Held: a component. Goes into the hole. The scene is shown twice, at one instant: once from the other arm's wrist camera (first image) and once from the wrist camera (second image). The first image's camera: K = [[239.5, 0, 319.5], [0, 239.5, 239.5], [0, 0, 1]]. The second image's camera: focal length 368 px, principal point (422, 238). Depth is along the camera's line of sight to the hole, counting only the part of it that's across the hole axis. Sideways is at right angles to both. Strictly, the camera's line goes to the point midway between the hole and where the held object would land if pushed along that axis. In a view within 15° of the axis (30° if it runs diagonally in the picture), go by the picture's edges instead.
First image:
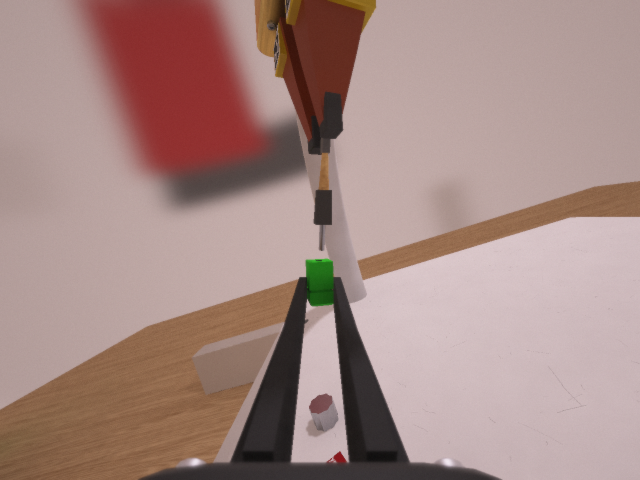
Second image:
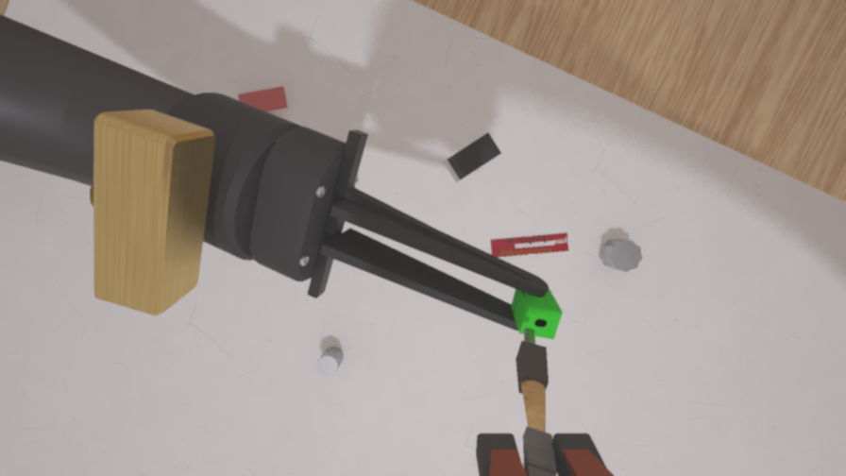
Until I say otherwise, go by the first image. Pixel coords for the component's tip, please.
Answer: (321, 249)

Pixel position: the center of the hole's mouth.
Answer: (318, 260)

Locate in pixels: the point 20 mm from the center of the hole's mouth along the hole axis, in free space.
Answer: (317, 224)

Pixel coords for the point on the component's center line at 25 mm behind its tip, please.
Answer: (323, 202)

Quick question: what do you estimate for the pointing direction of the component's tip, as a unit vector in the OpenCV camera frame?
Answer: [-0.03, 0.98, 0.17]

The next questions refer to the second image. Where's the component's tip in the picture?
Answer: (529, 331)

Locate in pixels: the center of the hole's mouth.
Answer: (540, 323)

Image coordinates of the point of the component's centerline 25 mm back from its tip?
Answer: (532, 373)

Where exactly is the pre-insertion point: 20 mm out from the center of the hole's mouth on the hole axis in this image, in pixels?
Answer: (553, 353)

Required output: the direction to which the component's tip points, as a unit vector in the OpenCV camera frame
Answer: [0.22, -0.34, 0.92]

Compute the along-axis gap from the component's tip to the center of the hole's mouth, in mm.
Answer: 6.3

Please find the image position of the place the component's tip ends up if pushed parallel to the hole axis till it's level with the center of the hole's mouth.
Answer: (525, 322)

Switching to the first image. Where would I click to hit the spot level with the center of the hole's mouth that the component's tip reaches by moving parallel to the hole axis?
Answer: (321, 261)

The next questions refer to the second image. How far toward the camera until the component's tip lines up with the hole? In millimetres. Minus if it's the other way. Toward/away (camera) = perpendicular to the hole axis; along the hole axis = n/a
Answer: -2.6

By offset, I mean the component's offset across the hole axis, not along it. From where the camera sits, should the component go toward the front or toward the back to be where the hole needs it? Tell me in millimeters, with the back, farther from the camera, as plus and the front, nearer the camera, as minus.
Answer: +2.6 mm

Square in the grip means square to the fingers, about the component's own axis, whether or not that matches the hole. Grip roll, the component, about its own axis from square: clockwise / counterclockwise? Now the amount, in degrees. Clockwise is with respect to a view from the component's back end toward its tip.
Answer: 10° clockwise

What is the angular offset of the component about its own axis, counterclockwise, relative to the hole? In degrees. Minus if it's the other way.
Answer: -1

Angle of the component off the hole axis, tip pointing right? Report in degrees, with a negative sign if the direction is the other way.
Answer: 8

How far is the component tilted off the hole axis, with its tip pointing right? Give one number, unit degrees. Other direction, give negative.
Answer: 8

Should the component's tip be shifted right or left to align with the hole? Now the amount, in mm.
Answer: 5.4 mm right

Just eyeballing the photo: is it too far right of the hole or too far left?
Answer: It's too far left.

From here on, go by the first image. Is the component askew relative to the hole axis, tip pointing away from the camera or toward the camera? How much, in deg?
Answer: 8° away

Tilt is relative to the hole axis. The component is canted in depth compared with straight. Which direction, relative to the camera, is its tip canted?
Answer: Away from the camera

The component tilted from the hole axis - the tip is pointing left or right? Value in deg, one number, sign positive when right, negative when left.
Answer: -4
